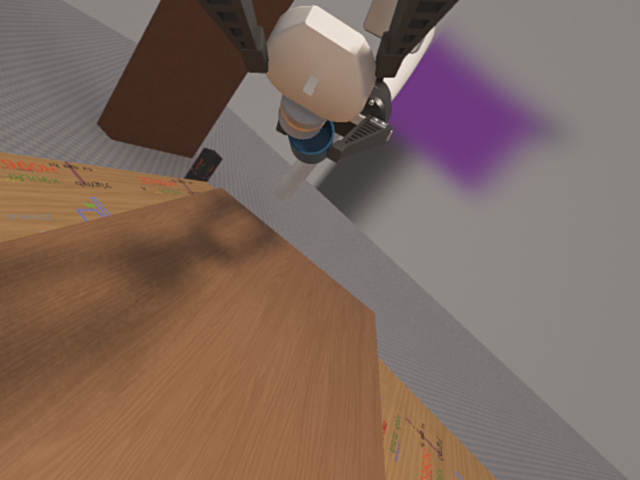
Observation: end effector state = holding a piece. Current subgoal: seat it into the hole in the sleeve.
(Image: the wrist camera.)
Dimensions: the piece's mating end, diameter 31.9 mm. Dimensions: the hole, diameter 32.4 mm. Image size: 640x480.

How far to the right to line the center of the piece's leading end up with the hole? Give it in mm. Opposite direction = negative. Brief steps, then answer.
Leading end at [300, 117], hole at [310, 131]
Gap along the axis ≈ 16.1 mm
Pushed straight in, it lands at [301, 126]
Its miss has a component of 8.4 px to the left
Scale that way ≈ 1.34 px/mm
Offset = 8.4 / 1.34 = 6.3 mm
=> 6.3

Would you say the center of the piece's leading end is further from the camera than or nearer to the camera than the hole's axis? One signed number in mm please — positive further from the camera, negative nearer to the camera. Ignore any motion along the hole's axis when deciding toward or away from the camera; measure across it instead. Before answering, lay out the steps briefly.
Leading end at [300, 117], hole at [310, 131]
Gap along the axis ≈ 16.1 mm
Pushed straight in, it lands at [301, 126]
Its miss has a component of 5.9 px further from the camera
Scale that way ≈ 1.33 px/mm
Offset = 5.9 / 1.33 = 4.4 mm
=> 4.4

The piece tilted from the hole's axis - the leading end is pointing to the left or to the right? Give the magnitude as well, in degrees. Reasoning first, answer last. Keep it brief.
Leading end at [300, 117]
50 mm back along its center line: [315, 81]
If it were straight, that would be at [296, 80]
The difference has a component of 18.6 px to the right
At about 1.83 px/mm, that's 18.6 / 1.83 = 10.2 mm
Its back end leans asin(10.2 / 50) = 12° that way, so its leading end points to the left
=> left, 12°
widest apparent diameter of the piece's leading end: 45 px
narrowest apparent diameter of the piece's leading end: 41 px
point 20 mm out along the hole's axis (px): [310, 120]
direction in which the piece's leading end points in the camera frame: [-0.22, 0.03, 0.98]
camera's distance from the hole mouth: 25.7 cm
